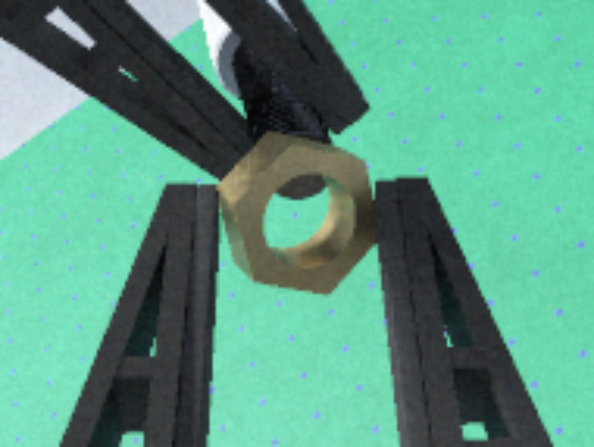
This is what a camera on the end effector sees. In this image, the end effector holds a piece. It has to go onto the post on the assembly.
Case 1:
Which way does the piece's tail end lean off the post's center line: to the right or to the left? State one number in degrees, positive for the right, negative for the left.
14
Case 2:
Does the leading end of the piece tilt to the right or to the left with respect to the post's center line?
Left
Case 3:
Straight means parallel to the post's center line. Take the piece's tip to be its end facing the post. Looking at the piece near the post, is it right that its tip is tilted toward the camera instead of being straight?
No
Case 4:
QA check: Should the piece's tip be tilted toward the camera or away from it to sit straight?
The tip should be tilted 11° toward the camera.
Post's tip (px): [299, 166]
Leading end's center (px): [286, 203]
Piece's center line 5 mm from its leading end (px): [299, 213]
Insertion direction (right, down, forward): [-0.15, -0.37, 0.92]
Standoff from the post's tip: 6.7 mm
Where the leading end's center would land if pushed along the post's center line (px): [278, 177]
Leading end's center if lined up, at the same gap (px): [308, 192]
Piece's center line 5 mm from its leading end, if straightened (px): [292, 224]
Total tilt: 18 degrees
